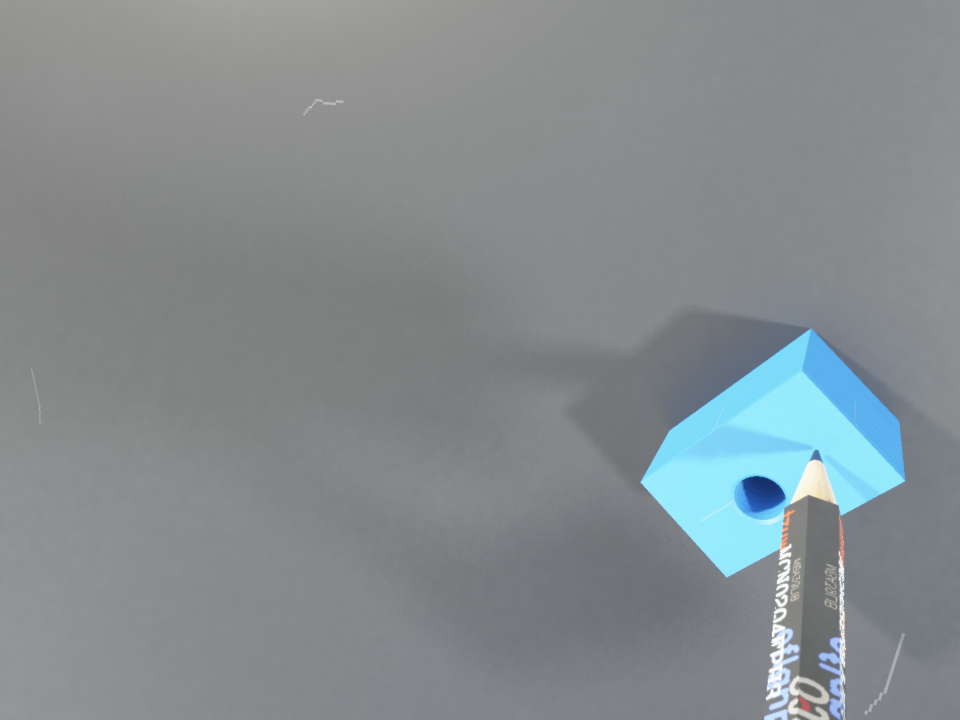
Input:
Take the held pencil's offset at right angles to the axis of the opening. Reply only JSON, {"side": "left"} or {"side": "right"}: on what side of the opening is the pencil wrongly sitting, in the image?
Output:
{"side": "right"}
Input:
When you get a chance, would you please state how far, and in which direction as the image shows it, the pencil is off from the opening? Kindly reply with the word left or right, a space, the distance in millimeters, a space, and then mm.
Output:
right 9.2 mm
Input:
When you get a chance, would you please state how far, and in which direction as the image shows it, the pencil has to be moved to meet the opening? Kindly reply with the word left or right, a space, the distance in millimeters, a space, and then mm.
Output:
left 9.2 mm
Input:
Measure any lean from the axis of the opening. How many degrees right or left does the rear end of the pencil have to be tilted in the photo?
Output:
3° left.
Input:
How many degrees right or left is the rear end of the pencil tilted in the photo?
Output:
3° right.
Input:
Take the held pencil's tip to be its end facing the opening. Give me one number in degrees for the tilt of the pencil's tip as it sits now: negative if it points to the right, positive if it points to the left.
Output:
+3°
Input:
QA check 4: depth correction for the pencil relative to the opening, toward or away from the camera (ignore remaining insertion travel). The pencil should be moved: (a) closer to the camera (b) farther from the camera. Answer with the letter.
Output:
b
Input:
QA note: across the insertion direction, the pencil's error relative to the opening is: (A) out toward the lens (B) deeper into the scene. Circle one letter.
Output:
A
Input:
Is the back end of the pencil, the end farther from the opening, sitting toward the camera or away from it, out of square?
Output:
Away from it
